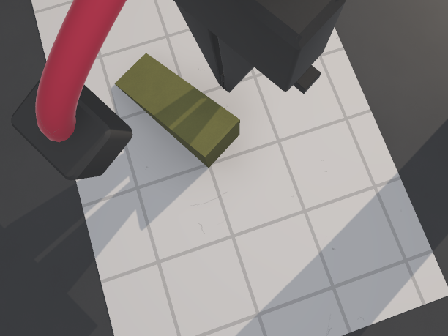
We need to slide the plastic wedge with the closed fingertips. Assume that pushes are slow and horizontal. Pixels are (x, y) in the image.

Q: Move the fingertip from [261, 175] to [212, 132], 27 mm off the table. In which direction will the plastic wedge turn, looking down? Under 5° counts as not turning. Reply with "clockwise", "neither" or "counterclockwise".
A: neither
